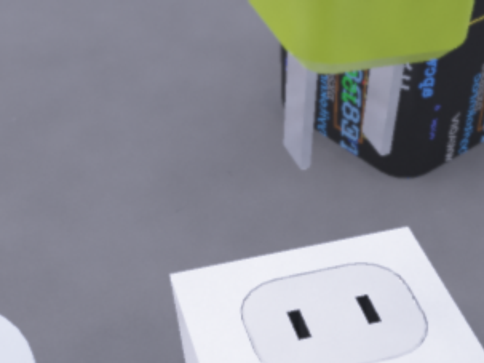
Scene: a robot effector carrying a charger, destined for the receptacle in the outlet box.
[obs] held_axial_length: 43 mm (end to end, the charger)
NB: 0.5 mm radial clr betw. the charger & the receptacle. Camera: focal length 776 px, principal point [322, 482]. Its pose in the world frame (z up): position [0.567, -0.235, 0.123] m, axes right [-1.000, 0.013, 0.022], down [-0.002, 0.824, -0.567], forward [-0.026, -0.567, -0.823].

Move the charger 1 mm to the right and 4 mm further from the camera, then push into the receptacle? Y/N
No. That move goes the wrong way. Tilt the charger's top 3° to the left, pivoting on its tip. Twist it 5° clockwise, as seen from its top. Move the charger 1 mm to the right and 4 mm nearer to the camera. Then slide it straight in.
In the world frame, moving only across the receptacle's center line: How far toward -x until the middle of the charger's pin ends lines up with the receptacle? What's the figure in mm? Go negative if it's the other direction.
0
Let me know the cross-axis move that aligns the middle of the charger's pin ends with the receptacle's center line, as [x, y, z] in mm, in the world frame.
[-0.5, 4.3, 0.0]
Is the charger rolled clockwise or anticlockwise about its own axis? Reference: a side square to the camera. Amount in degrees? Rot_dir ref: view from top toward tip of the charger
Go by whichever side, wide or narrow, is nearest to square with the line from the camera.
anticlockwise, 28°
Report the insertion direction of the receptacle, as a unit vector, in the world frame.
[0.00, 0.00, -1.00]
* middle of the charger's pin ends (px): [336, 151]
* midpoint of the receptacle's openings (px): [333, 316]
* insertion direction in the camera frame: [-0.02, 0.57, 0.82]
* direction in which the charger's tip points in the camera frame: [-0.08, 0.58, 0.81]
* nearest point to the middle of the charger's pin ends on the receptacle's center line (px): [340, 168]
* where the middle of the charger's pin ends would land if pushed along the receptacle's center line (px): [330, 299]
